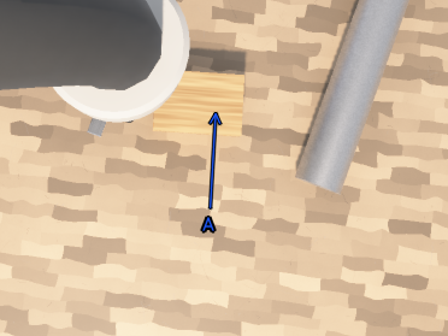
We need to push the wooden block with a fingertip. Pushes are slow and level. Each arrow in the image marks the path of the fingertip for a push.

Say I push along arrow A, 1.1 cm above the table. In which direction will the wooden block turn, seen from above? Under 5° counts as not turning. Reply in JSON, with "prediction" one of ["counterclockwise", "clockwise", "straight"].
{"prediction": "counterclockwise"}
